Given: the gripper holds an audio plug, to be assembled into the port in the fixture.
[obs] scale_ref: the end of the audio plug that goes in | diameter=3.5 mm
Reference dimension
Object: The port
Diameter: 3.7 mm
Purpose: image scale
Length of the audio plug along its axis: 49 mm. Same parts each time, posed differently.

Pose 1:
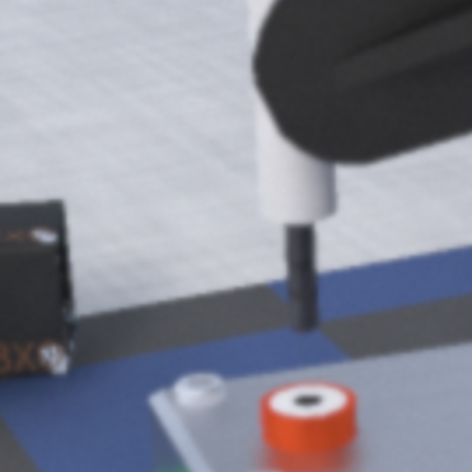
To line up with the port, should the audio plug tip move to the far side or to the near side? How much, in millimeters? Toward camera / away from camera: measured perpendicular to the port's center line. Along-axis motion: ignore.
0.0 mm

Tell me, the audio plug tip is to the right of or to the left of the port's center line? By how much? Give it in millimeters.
0.0 mm

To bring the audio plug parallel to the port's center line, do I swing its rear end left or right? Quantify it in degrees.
0°

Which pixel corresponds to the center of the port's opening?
(308, 400)

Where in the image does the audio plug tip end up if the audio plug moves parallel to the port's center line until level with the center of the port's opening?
(308, 400)

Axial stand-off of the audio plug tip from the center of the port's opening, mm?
8.8 mm

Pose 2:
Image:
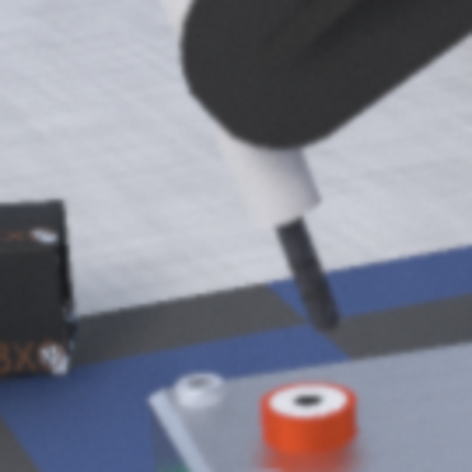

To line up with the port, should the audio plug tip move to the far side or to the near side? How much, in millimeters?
2.4 mm to the far side

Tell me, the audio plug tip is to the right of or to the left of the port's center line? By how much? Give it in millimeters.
2.8 mm right

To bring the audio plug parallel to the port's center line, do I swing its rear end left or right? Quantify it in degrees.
18° right

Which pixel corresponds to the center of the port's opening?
(308, 400)

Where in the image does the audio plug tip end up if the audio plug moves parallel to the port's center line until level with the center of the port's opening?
(332, 407)

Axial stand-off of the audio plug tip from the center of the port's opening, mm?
9.7 mm

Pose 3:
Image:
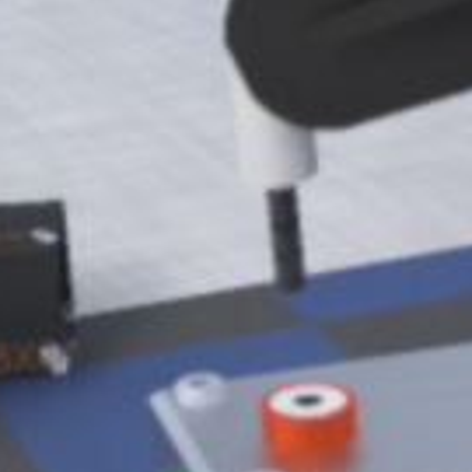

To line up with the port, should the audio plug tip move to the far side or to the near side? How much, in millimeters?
1.2 mm to the far side

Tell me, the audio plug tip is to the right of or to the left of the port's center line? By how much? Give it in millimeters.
1.2 mm left

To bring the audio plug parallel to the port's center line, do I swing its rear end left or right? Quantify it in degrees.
3° right

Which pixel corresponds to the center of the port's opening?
(308, 400)

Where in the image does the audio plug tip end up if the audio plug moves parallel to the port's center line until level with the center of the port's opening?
(297, 405)

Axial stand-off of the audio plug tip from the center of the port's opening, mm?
14.2 mm

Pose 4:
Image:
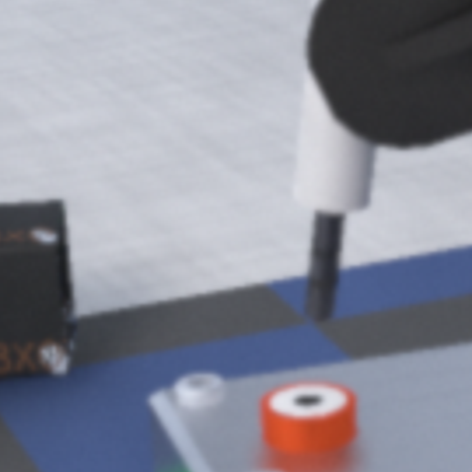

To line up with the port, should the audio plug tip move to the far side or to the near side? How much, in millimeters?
0.1 mm to the far side

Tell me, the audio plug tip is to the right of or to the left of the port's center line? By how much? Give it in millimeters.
1.6 mm right

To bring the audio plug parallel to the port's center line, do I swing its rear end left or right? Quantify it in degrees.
8° left

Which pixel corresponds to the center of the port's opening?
(308, 400)

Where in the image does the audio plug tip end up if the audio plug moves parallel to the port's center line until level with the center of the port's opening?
(322, 400)

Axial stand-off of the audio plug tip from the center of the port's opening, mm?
10.2 mm

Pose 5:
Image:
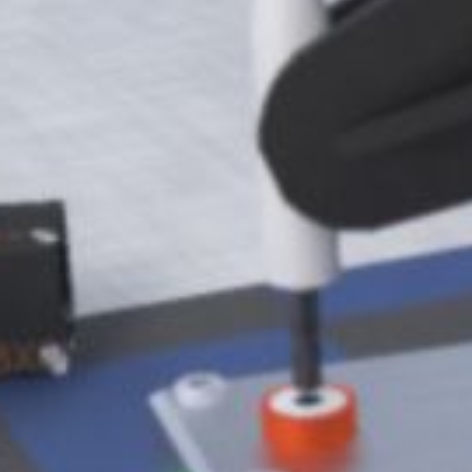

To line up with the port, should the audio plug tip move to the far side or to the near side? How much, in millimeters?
0.0 mm

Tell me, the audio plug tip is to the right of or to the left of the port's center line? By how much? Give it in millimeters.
0.1 mm right

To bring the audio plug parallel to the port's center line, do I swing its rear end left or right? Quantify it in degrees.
0°

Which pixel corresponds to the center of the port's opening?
(308, 400)

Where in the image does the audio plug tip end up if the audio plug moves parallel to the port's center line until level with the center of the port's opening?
(308, 400)

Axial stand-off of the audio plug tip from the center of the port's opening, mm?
1.4 mm

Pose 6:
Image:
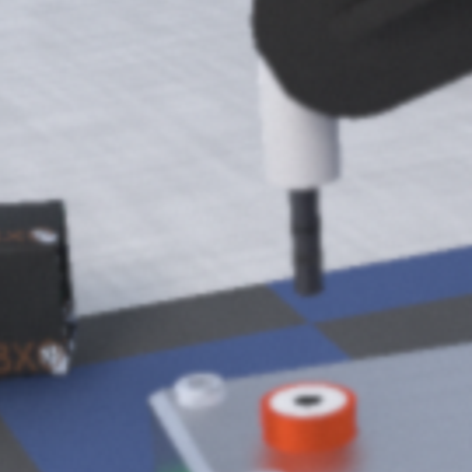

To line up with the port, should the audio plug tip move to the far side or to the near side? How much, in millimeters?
3.0 mm to the near side

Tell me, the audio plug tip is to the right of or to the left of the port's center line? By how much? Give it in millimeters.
0.7 mm right

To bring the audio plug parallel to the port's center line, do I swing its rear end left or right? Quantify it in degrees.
0°

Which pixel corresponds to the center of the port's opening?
(308, 400)

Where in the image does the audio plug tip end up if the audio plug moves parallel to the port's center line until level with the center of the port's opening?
(314, 390)

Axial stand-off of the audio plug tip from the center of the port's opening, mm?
12.0 mm

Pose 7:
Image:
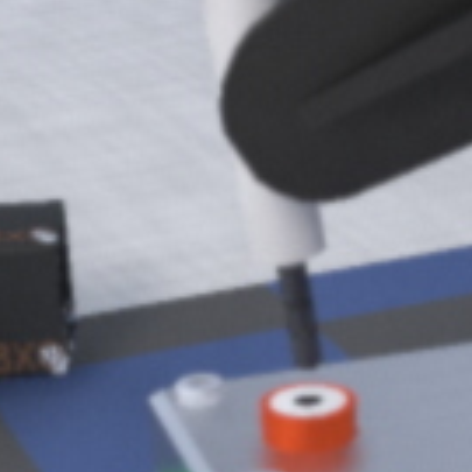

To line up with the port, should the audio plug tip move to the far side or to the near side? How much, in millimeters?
1.5 mm to the far side

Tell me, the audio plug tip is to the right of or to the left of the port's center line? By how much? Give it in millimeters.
0.4 mm right

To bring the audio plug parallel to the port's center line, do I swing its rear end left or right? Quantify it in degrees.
7° right

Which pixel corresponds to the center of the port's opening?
(308, 400)

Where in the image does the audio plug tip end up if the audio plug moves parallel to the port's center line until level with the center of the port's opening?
(311, 405)

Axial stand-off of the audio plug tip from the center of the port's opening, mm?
4.8 mm
